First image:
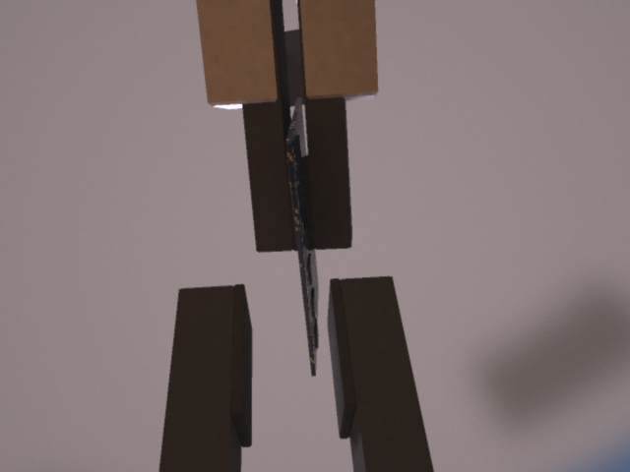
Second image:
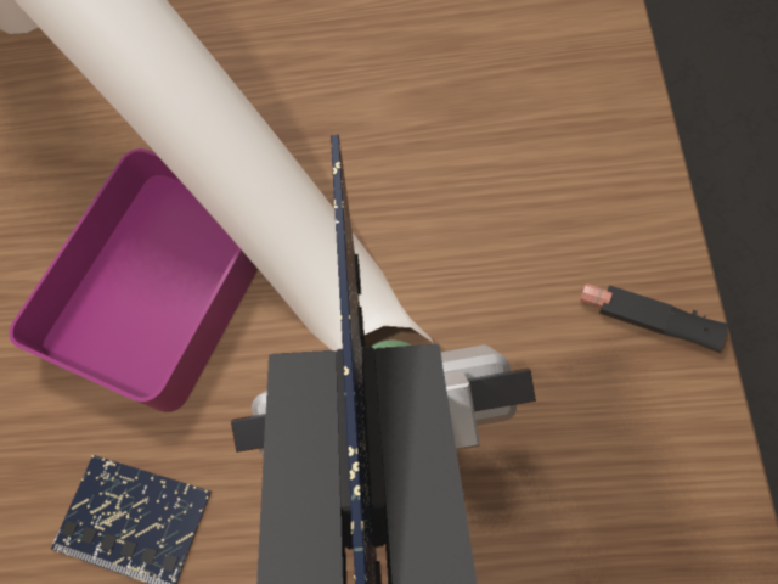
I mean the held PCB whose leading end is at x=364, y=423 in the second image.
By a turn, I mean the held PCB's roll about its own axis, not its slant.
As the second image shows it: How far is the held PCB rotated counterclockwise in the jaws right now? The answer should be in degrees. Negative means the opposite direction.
1
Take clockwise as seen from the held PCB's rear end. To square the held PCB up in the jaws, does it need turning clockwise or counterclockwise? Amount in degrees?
clockwise, 1 deg
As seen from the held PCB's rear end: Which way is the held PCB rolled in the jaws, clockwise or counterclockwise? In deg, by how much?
counterclockwise, 1 deg
